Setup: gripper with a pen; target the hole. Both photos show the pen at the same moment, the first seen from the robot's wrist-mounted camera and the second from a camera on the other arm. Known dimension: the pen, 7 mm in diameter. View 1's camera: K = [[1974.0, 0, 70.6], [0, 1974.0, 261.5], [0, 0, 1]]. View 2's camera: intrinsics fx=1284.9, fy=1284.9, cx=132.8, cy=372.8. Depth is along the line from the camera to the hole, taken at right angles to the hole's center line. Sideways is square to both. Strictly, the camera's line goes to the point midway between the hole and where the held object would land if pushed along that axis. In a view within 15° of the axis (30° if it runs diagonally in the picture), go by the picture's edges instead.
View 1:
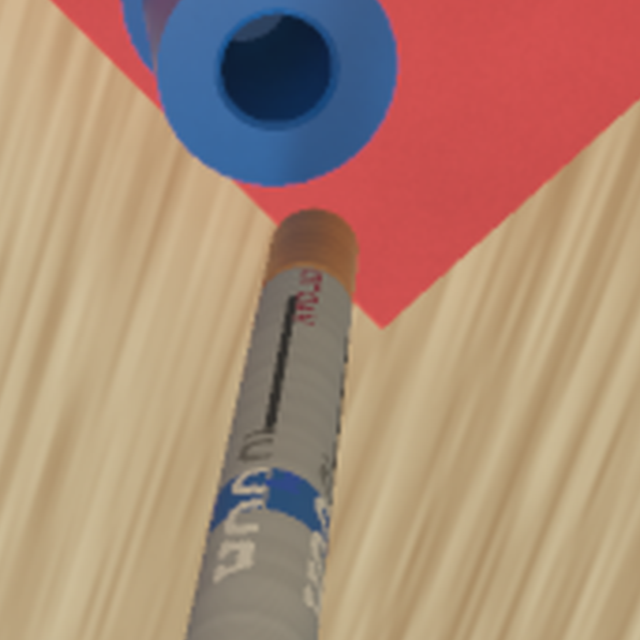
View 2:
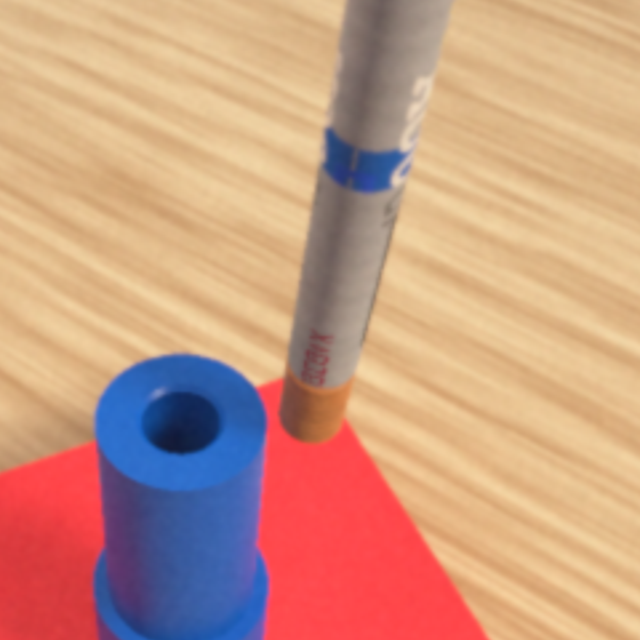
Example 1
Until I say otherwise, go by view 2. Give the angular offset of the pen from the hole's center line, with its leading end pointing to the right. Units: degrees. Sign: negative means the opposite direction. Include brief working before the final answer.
Leading end at x=309, y=418
50 mm back along its center line: x=375, y=112
If it were straight, that would be at x=358, y=27
The difference has a component of 16.4 px to the right
At about 13.25 px/mm, that's 16.4 / 13.25 = 1.2 mm
Its tail end leans asin(1.2 / 50) = 1° that way, so its leading end points to the left
So: -1
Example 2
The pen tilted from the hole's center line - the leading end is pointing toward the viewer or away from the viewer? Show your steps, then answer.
If it were straight, the pen would be seen about 38° from end-on
It's seen about 28° from end-on
Its tail end leans 38 - 28 = 10° toward the viewer, so its leading end points away from the viewer
So: Away
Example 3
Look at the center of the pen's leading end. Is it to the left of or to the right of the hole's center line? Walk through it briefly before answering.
Leading end at x=309, y=418, hole at x=180, y=419
Gap along the axis ≈ 2.7 mm
Pushed straight in, it lands at x=307, y=434
Its miss has a component of 127.7 px to the right
Scale that way ≈ 9.08 px/mm
Offset = 127.7 / 9.08 = 14.1 mm
So: Right
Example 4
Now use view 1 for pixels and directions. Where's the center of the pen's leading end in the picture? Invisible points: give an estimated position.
x=315, y=244
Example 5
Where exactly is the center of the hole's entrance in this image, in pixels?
x=277, y=70
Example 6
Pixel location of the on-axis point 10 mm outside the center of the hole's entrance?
x=290, y=98
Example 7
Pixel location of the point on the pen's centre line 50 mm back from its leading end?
x=263, y=564
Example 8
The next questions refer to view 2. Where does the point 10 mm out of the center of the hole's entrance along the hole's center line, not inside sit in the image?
x=180, y=360
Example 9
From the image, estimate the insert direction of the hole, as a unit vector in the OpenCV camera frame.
[0.03, 0.64, 0.77]
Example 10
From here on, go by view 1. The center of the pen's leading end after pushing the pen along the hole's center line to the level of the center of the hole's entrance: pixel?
x=311, y=234
